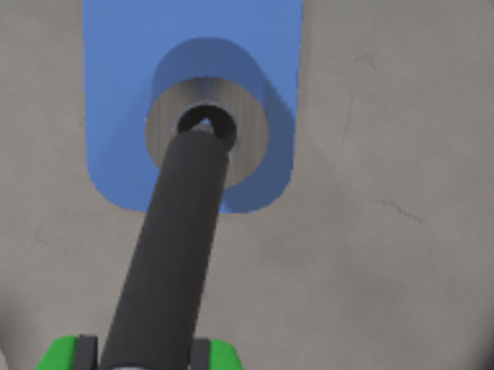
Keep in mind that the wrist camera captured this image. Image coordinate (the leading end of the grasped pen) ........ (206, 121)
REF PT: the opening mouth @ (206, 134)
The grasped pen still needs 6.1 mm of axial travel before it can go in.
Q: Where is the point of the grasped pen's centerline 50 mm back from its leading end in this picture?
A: (168, 271)
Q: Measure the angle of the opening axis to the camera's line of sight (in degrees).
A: 23 degrees
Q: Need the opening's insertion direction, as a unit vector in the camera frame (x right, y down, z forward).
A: [-0.01, -0.42, 0.91]
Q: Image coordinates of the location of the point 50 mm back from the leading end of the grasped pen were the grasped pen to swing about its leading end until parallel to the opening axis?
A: (201, 261)
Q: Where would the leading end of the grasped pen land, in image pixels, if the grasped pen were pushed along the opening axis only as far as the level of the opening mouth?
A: (206, 109)
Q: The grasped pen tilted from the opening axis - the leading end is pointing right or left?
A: Right
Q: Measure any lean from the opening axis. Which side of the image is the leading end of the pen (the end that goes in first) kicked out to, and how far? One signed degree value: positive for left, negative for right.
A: -5°
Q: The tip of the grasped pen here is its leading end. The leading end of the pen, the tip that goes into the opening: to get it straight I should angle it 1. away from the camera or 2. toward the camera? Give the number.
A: 1
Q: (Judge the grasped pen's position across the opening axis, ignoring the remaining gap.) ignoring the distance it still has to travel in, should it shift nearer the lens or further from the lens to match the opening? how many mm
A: further from the lens, 5.0 mm
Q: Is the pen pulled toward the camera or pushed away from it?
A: pulled
